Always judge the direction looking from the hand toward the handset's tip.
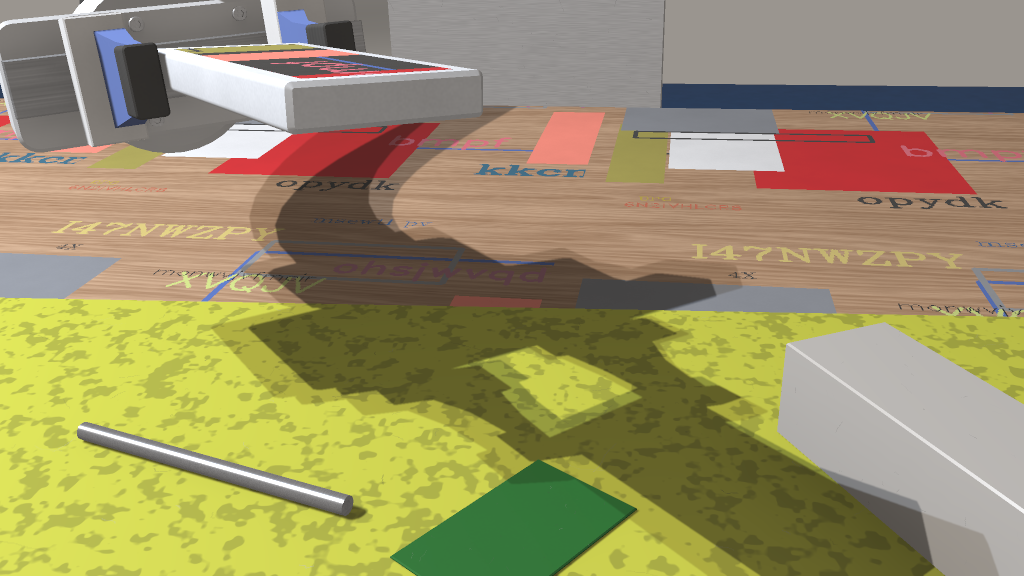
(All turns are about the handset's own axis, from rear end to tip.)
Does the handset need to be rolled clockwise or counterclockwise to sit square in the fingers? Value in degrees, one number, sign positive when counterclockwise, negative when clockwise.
-5
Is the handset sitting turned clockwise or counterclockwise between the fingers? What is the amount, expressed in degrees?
Counterclockwise, 5°
